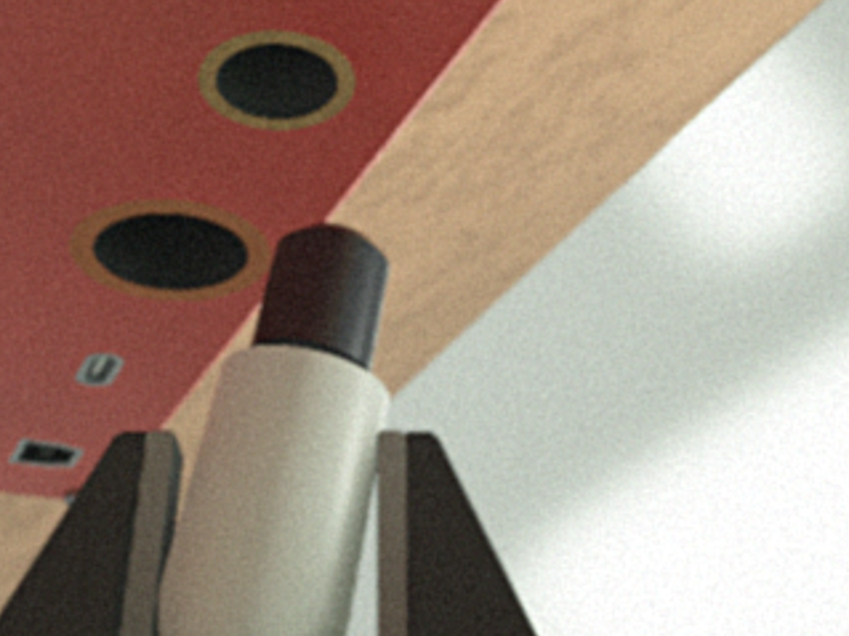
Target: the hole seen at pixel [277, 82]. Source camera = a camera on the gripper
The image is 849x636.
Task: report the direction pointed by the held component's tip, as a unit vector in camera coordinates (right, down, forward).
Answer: [0.17, -0.77, 0.61]
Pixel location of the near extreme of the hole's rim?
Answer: [276, 42]
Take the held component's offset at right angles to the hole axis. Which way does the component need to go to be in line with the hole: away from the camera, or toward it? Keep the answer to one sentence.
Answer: It needs to go toward the camera.
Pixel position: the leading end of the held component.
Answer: [336, 244]
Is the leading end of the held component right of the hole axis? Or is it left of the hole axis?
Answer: right
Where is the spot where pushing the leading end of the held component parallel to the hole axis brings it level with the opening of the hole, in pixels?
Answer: [335, 150]
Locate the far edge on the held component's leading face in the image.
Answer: [335, 264]
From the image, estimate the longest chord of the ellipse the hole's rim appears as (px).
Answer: 123 px
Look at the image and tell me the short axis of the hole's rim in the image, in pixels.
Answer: 77 px
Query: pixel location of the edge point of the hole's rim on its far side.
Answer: [277, 119]
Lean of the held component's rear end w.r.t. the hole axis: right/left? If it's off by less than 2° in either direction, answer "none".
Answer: left
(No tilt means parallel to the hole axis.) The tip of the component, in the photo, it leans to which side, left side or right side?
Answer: right
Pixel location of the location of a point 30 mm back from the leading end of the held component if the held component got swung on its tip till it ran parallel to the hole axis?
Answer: [338, 586]
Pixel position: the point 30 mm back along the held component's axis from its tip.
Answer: [260, 580]
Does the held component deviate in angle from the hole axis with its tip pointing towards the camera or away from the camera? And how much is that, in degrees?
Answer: towards, 1°
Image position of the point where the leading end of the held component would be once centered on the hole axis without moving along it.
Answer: [273, 181]
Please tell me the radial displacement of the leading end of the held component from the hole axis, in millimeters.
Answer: 11.9 mm
